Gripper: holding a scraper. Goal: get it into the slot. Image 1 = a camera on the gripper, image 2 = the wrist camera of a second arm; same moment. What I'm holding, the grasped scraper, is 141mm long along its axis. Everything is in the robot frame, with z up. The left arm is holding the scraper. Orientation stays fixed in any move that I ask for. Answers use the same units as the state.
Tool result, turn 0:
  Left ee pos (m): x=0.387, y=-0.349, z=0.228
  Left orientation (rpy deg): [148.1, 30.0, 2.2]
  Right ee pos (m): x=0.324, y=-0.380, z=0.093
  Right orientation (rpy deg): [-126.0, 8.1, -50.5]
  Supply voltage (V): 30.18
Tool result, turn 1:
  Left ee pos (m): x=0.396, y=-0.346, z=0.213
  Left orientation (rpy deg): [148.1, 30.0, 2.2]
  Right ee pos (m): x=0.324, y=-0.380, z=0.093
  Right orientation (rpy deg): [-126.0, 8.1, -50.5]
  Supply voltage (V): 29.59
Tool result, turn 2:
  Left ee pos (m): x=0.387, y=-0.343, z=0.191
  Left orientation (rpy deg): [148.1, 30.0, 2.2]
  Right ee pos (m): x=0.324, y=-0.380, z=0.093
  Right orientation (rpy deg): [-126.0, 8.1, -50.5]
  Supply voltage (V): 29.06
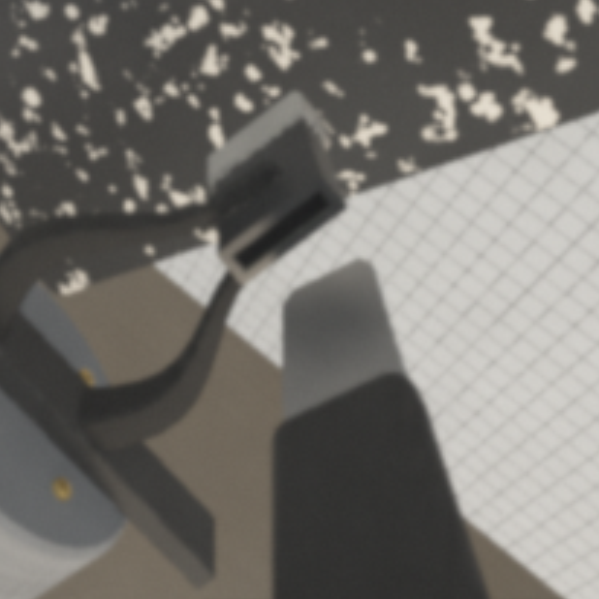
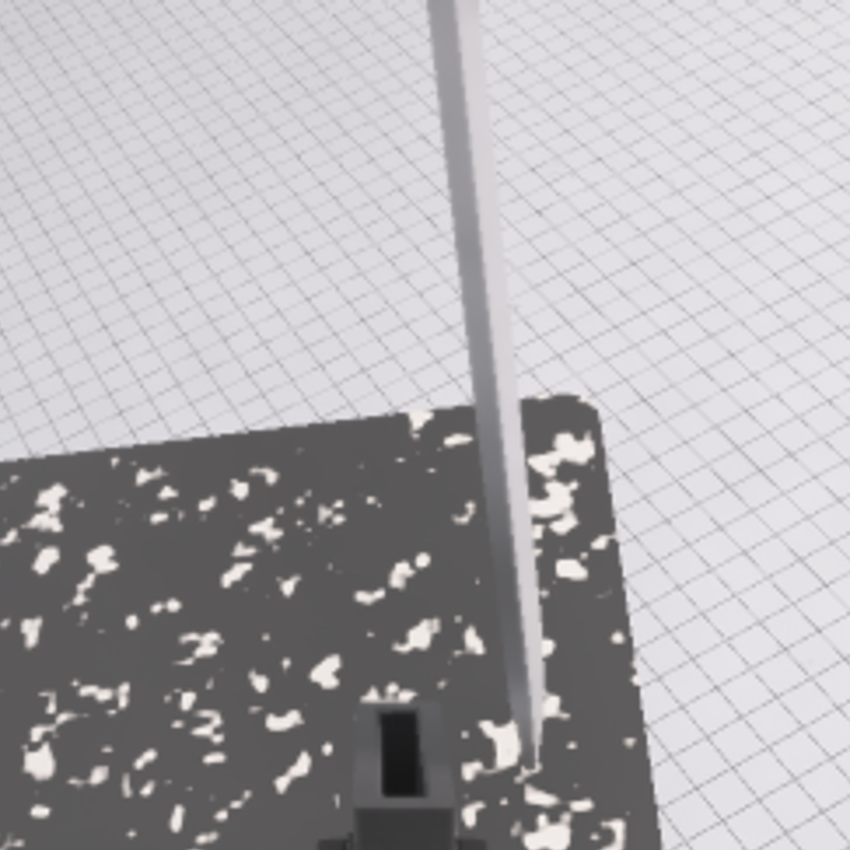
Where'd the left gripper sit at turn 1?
x=0.396, y=-0.346, z=0.213
